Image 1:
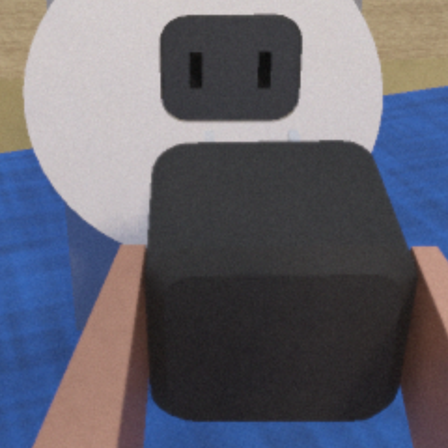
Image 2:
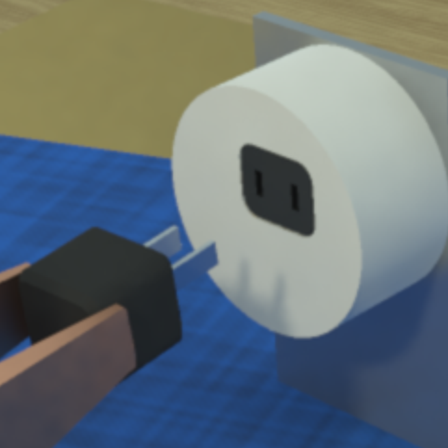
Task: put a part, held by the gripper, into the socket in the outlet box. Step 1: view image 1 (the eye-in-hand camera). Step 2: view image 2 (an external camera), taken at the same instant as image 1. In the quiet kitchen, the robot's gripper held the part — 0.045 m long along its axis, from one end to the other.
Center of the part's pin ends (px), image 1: (250, 146)
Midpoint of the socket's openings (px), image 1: (230, 70)
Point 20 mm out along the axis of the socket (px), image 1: (232, 111)
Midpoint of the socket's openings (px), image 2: (276, 190)
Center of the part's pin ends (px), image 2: (197, 244)
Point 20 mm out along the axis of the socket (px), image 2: (218, 219)
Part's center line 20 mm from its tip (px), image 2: (137, 282)
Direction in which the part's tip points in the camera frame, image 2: [0.66, -0.41, 0.63]
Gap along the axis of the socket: 29.8 mm
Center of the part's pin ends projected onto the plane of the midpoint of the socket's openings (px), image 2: (284, 200)
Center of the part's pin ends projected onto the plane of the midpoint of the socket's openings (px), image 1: (243, 80)
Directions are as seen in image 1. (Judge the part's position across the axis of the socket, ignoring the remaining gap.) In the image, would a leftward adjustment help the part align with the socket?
Yes
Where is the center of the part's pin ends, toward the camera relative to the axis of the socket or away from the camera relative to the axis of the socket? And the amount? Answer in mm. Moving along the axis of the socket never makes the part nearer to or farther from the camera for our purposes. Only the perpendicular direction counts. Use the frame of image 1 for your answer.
Away, 2.1 mm
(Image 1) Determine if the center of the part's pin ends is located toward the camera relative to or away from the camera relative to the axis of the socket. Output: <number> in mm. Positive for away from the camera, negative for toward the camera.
2.1
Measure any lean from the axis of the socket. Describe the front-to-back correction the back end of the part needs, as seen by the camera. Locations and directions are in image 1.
Leaning toward the camera
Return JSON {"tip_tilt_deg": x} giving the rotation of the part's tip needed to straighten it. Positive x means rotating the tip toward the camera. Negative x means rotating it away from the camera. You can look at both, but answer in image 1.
{"tip_tilt_deg": -5.5}
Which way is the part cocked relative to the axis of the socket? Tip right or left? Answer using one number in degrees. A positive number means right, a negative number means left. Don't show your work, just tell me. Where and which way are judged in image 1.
-1.3
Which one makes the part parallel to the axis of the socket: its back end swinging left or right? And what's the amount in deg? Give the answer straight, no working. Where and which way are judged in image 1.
Left, 1.3 deg
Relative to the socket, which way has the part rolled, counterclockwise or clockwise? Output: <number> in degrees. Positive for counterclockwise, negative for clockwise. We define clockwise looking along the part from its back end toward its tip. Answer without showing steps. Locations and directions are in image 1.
0.0
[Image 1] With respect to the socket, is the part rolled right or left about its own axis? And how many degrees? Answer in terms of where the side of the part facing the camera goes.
0.0 deg
